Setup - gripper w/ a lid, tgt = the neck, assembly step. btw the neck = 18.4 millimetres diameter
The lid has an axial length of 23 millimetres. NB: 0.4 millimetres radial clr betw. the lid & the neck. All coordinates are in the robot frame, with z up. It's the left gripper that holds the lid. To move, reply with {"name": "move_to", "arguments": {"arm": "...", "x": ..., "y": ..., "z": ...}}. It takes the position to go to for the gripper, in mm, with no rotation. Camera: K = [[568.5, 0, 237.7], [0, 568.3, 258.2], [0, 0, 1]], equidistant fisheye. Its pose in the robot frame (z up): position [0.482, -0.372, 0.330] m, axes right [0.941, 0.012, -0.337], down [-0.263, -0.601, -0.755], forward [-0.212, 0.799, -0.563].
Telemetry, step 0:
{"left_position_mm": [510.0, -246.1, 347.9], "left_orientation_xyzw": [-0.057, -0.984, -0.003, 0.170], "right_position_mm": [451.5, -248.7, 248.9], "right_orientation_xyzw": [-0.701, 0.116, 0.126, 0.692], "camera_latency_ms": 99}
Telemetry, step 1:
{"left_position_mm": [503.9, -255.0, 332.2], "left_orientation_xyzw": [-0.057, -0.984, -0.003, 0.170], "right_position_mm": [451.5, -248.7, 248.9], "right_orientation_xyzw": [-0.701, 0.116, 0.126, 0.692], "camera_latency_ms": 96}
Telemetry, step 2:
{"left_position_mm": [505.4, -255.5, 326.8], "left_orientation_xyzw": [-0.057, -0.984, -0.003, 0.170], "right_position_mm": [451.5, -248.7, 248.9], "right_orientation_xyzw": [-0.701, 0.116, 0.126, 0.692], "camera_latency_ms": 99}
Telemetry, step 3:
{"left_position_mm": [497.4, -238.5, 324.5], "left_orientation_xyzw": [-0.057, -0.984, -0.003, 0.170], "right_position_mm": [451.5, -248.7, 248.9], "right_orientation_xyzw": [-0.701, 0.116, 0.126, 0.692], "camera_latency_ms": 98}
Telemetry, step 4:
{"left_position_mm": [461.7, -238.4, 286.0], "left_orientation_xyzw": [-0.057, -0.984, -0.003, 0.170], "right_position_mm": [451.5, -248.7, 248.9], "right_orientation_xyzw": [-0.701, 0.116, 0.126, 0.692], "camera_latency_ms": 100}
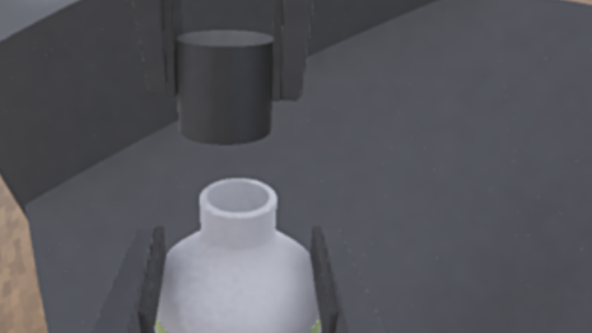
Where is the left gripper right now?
[461.7, -238.4, 286.0]
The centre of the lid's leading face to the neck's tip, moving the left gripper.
{"name": "move_to", "arguments": {"arm": "left", "x": 460.9, "y": -251.2, "z": 273.7}}
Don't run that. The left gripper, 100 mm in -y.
{"name": "move_to", "arguments": {"arm": "left", "x": 461.7, "y": -338.4, "z": 286.0}}
